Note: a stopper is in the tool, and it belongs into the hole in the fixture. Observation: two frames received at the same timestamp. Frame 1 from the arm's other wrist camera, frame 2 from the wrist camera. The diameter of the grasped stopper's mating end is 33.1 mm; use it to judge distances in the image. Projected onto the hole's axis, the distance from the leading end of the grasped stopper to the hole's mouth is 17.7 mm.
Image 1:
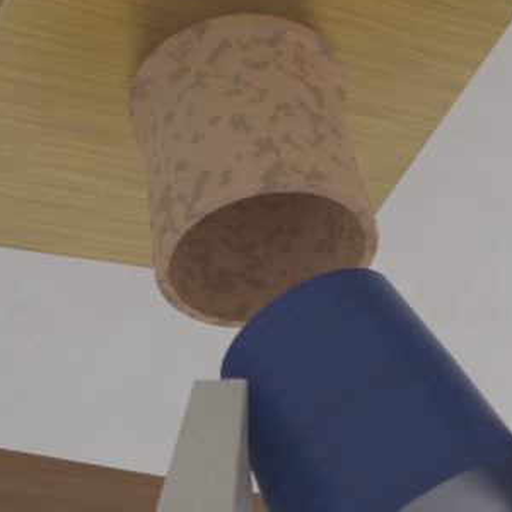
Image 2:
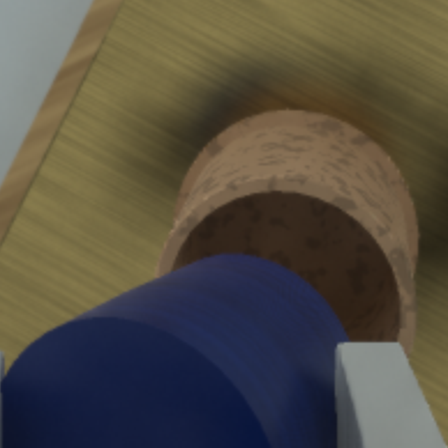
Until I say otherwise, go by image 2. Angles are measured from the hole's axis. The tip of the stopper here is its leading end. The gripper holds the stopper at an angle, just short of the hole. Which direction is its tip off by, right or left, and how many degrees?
Right, 16 degrees
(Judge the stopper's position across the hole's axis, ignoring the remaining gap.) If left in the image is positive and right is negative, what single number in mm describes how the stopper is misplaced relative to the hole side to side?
+3.2 mm
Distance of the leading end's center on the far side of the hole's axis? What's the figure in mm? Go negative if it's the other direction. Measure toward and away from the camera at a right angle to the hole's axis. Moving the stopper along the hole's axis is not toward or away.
3.0
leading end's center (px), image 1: (310, 338)
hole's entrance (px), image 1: (269, 260)
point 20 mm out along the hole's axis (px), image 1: (289, 364)
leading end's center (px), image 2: (246, 368)
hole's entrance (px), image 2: (282, 305)
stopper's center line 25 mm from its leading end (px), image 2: (167, 444)
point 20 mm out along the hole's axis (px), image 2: (273, 358)
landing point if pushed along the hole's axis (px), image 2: (256, 320)
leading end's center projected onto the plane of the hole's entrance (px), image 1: (290, 247)
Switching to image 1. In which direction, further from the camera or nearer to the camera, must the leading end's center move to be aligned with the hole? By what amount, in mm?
further, 2.0 mm
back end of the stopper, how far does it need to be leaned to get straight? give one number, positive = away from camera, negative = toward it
-2°
